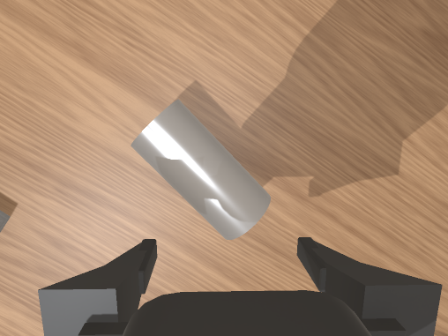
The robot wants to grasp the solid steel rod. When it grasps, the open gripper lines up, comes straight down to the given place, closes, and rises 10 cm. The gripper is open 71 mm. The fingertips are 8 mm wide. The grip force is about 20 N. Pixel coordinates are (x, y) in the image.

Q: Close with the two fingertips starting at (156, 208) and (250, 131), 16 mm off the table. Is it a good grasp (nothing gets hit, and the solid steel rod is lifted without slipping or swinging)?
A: Yes.
